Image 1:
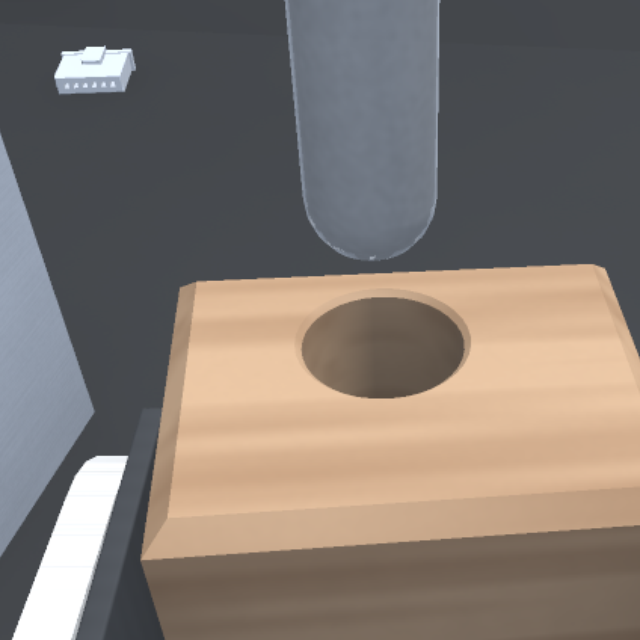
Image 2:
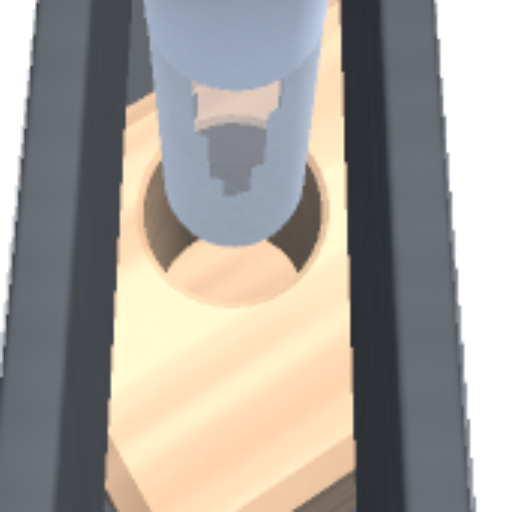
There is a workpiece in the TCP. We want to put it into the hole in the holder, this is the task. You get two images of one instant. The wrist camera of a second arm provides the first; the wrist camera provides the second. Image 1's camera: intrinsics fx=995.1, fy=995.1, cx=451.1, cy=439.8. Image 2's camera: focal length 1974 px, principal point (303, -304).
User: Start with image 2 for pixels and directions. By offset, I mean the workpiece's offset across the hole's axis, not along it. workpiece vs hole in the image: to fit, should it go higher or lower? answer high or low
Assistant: high
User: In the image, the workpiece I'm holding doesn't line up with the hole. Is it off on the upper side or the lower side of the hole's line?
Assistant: lower
